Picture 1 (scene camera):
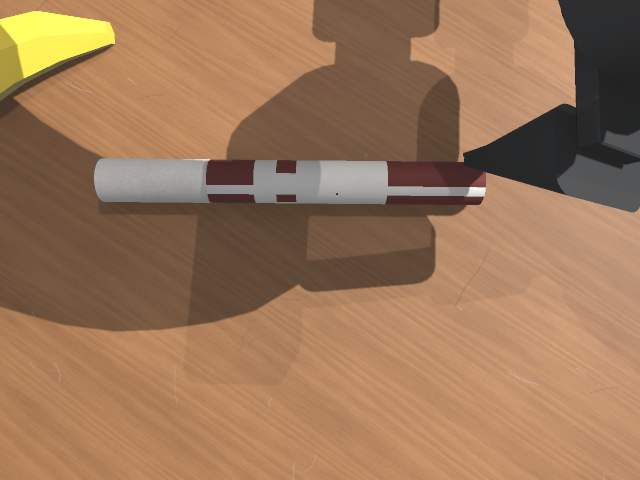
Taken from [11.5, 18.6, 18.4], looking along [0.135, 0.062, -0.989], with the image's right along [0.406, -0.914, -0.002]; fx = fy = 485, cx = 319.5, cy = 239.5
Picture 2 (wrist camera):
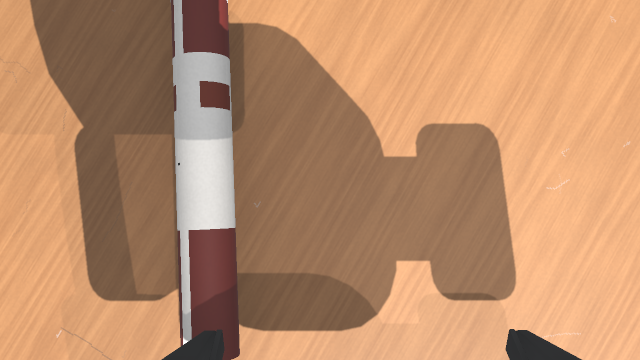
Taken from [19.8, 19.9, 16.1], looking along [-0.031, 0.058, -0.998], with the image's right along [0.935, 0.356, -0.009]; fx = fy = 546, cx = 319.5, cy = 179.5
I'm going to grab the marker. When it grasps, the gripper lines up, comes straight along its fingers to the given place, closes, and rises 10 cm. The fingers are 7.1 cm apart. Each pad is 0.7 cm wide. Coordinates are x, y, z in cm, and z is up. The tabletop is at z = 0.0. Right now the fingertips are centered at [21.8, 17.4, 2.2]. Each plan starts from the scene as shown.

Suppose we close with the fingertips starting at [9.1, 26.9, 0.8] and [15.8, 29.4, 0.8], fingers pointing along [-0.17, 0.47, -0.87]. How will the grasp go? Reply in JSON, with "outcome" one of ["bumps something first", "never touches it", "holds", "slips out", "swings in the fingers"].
{"outcome": "holds"}

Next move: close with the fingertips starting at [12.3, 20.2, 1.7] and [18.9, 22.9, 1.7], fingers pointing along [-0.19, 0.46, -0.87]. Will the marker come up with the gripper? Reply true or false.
false

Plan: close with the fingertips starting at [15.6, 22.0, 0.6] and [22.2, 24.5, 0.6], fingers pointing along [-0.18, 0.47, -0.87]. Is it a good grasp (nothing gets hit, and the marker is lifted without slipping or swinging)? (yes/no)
no

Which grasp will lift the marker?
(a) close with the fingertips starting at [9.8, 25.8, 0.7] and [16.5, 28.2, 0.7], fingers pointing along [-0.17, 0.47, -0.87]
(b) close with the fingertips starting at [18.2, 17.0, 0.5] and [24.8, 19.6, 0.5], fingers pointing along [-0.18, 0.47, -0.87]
(a)

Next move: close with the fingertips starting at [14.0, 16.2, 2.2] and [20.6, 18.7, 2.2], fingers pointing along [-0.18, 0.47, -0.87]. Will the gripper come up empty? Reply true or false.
true

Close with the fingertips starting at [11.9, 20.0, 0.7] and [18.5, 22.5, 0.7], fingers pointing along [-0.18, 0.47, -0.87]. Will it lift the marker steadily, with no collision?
Yes

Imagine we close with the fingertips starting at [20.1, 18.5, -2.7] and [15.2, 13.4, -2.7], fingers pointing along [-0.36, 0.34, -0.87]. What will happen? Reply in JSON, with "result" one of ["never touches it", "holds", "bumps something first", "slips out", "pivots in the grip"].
{"result": "bumps something first"}

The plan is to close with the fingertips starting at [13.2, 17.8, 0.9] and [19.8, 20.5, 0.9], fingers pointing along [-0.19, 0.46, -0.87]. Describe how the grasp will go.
It's held firmly, and lifts cleanly.

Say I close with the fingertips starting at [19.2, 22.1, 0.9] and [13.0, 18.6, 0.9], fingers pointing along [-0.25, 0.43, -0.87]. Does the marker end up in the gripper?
Yes

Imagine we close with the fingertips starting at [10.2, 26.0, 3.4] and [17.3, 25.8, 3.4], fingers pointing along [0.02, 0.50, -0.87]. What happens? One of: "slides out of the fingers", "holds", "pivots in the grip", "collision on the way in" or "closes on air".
closes on air
